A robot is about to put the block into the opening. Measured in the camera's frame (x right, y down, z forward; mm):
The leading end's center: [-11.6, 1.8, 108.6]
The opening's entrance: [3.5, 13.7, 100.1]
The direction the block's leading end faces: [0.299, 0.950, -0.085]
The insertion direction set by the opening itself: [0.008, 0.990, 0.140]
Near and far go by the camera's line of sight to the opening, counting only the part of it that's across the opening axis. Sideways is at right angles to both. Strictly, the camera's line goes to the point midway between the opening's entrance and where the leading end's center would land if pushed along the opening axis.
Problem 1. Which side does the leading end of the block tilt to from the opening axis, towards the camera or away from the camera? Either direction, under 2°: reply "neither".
towards
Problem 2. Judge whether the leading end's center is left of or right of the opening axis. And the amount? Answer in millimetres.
left, 14.6 mm
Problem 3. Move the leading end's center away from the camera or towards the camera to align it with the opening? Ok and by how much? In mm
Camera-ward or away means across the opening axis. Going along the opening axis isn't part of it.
towards, 10.7 mm
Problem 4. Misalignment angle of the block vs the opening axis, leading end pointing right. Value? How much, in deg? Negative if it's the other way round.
16
